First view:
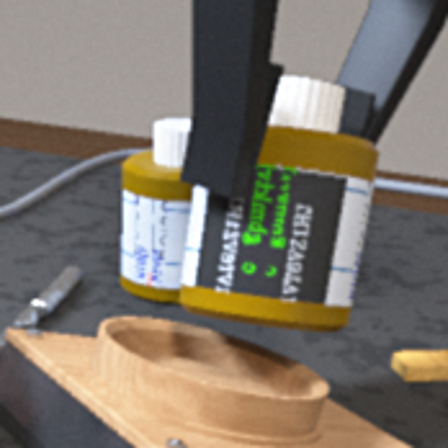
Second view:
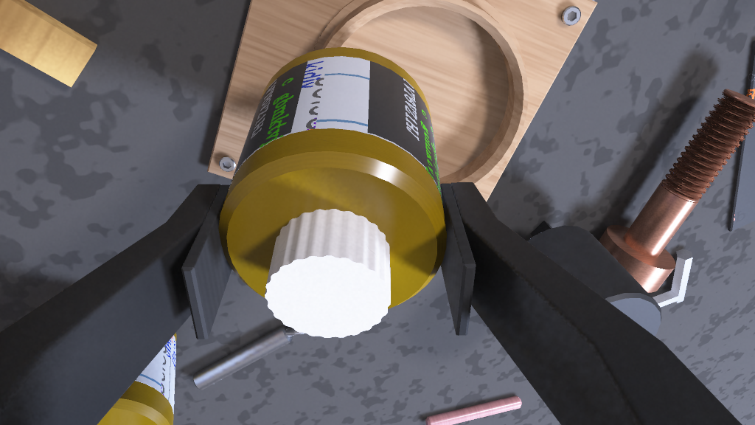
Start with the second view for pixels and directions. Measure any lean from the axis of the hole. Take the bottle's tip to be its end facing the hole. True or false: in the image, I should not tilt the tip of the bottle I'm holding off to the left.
False
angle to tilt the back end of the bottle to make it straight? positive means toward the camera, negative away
+10°
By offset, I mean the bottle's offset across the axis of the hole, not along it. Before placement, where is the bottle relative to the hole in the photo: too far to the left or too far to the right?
It's too far to the left.
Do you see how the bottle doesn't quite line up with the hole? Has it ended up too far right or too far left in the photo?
It's ended up too far left.
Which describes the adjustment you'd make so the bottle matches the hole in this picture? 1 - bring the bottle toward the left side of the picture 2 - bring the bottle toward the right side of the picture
2
